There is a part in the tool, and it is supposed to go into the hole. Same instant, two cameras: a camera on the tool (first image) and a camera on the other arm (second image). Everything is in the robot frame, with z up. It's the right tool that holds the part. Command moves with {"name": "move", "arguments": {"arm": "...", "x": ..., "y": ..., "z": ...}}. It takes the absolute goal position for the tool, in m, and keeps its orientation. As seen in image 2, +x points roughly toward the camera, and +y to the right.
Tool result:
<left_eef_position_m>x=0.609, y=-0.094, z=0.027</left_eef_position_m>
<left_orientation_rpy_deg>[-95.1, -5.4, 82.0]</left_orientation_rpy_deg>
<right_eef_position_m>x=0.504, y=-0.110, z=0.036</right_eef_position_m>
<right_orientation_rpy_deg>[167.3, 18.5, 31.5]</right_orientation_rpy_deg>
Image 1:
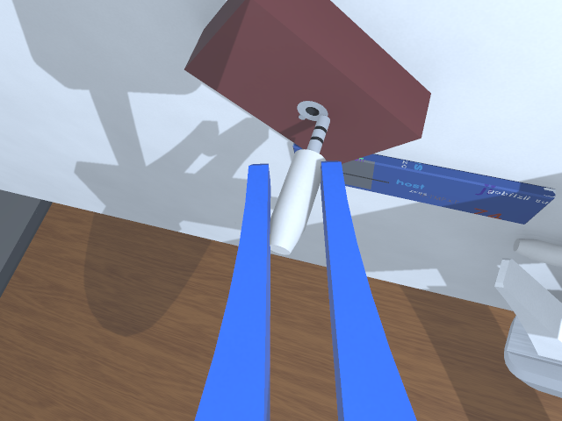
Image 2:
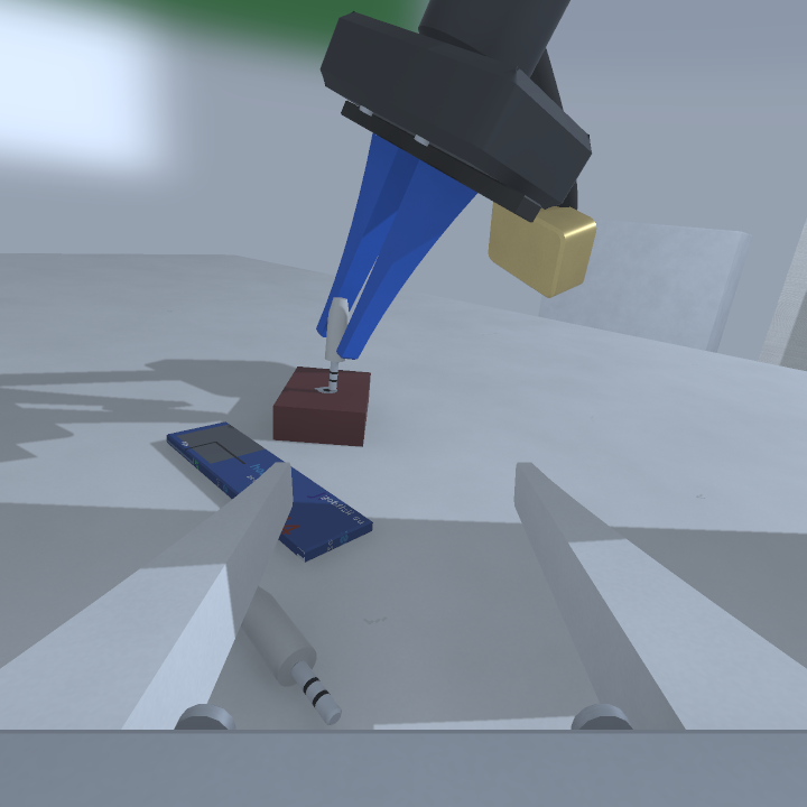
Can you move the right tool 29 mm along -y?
{"name": "move", "arguments": {"arm": "right", "x": 0.504, "y": -0.139, "z": 0.036}}
